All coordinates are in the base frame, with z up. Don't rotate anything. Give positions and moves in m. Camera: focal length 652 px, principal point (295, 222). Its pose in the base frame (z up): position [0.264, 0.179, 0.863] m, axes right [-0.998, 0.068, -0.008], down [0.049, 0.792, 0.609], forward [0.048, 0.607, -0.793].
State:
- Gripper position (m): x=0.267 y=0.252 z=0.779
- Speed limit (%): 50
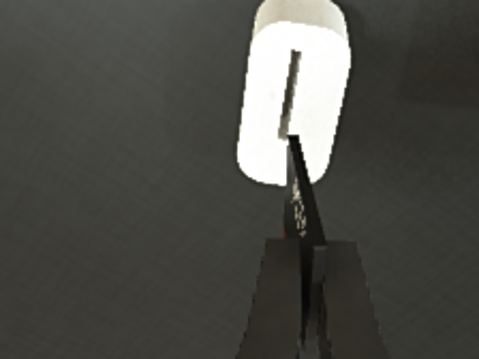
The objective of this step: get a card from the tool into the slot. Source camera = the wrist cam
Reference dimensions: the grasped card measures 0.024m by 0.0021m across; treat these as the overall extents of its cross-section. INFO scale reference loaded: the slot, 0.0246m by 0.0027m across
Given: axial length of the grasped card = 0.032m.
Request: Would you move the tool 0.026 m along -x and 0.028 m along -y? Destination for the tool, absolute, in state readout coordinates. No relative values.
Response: x=0.241 y=0.224 z=0.779
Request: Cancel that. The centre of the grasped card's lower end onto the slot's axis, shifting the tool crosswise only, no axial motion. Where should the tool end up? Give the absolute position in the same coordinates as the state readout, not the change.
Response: x=0.268 y=0.252 z=0.779
